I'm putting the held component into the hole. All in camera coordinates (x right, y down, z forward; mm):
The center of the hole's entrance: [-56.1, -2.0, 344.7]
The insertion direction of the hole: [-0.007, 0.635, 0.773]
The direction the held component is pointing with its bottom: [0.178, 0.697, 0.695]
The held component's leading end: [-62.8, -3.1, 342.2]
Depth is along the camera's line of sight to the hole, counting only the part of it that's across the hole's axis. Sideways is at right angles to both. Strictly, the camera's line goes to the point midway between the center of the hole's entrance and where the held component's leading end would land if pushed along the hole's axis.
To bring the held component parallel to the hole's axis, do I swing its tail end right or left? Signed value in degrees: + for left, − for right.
-9

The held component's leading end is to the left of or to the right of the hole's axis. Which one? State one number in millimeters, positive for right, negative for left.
-6.7

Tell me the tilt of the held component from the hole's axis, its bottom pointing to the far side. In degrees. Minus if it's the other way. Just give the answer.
-8
